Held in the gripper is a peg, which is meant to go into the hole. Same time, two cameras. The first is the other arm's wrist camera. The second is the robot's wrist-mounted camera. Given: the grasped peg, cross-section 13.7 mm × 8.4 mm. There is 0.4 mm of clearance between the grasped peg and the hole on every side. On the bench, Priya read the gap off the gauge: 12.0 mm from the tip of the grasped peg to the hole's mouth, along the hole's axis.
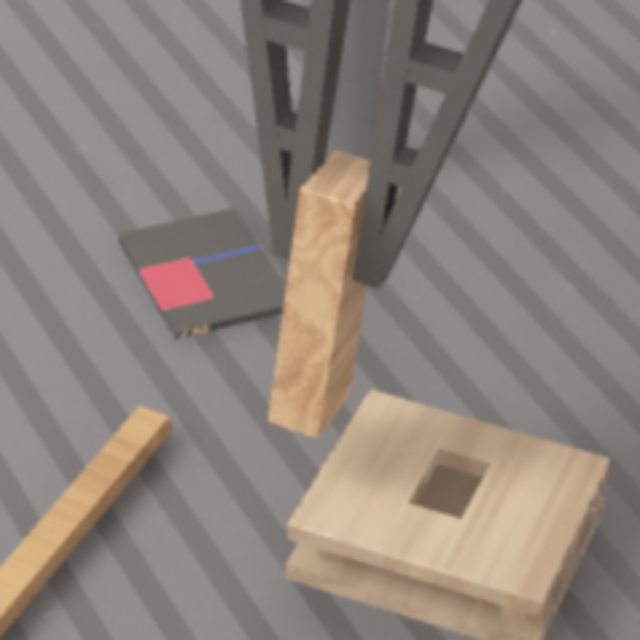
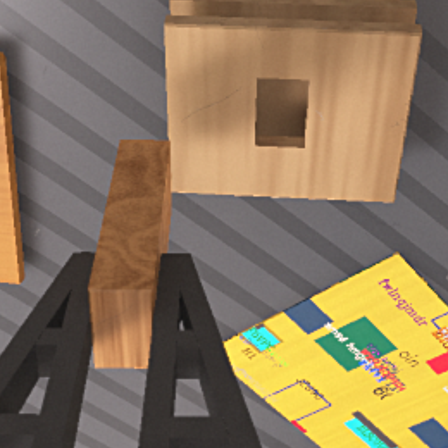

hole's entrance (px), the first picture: (449, 483)
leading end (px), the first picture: (309, 409)
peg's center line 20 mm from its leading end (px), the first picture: (325, 302)
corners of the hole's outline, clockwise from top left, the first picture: (438, 448), (491, 463), (461, 519), (407, 503)
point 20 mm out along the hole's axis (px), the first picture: (460, 387)
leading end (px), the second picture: (146, 174)
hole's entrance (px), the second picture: (281, 113)
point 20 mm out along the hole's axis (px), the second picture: (279, 183)
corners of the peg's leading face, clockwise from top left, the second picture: (120, 138), (170, 139), (171, 207), (124, 207)
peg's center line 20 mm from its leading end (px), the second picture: (136, 240)
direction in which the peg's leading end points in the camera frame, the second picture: [0.01, -0.54, 0.84]
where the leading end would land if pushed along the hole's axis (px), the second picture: (155, 134)
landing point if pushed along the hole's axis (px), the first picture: (307, 465)
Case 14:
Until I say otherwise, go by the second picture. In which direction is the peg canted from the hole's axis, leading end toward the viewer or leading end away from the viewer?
away
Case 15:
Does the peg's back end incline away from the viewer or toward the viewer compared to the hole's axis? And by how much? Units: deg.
7 deg toward
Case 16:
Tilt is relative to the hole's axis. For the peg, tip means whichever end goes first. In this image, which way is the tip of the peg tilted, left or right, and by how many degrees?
Left, 3 degrees
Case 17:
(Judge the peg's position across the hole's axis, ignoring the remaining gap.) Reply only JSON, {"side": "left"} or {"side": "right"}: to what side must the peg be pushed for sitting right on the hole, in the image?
{"side": "right"}
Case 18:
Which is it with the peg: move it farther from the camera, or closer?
Move it closer to the camera, 7.7 mm.
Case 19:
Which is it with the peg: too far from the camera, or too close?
Too far from the camera, 7.7 mm.
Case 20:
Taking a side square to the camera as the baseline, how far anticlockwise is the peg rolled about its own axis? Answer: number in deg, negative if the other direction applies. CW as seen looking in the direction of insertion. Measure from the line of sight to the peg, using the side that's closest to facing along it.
9
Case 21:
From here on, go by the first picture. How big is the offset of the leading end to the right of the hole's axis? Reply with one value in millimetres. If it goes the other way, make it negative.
-23.3
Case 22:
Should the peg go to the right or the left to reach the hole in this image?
The right
